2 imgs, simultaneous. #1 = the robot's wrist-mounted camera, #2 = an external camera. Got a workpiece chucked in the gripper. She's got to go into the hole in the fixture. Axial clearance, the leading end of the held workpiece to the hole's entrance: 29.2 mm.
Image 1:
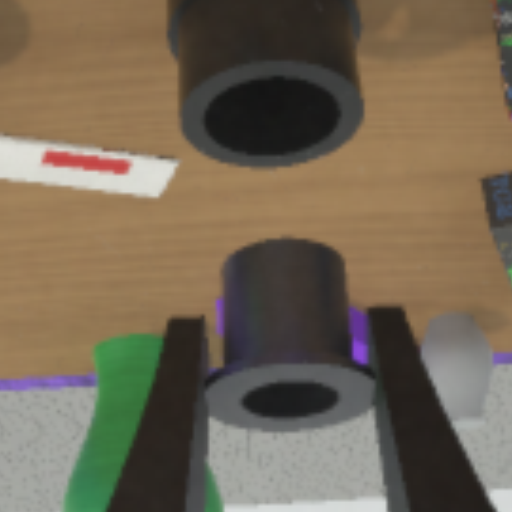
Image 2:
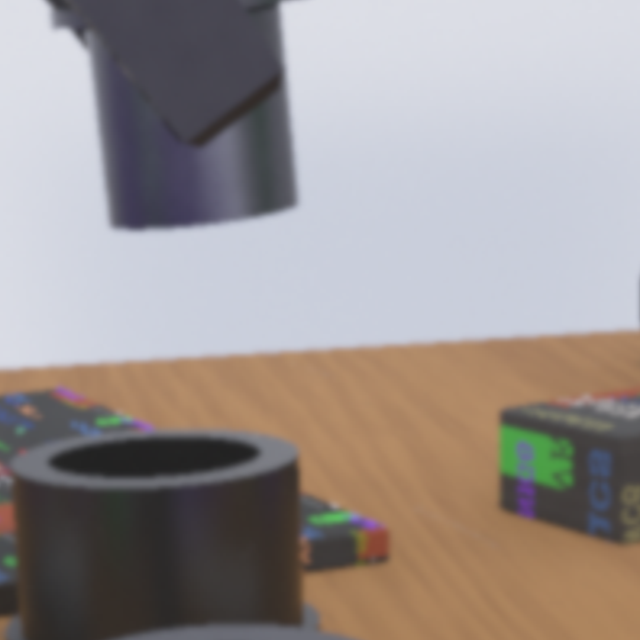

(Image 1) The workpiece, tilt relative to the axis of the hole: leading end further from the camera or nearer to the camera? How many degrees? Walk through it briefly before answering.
If it were straight, the workpiece would be seen about 64° from end-on
It's seen about 60° from end-on
Its back end leans 64 - 60 = 4° nearer to the camera, so its leading end points further from the camera
Final answer: further, 4°
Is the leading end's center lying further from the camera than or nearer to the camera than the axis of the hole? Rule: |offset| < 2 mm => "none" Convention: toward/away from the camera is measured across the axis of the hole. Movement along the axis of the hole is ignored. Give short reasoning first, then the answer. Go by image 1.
Image 1: leading end at (283, 271), hole at (272, 118)
Image 2: leading end at (203, 214), hole at (153, 456)
Let g be the gap along the axis, d the offset away from image 1's camera, and s the offset to the right in image 1
s ≈ -0.3 mm
In image 1 it looks 28.0 mm out along the axis: 0.81 g + 0.58 d = 28.0
In image 2 it looks 7.3 mm across the axis (right is positive): 0.99 d - 0.12 s = 7.3
Solving: g = 29.3 mm, d = 7.3 mm
Final answer: further
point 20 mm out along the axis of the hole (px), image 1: (279, 208)
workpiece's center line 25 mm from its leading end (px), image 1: (290, 396)
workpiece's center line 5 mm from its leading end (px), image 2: (199, 172)
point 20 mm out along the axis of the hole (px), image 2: (146, 294)
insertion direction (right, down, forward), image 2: [0.06, 0.97, 0.25]
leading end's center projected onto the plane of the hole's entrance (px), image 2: (213, 452)
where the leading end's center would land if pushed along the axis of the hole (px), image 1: (272, 140)
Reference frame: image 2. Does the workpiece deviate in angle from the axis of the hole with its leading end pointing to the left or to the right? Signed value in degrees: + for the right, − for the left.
4
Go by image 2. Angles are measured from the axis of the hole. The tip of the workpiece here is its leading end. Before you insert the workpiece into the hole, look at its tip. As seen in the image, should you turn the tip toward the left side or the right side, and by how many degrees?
The left side, 4 degrees
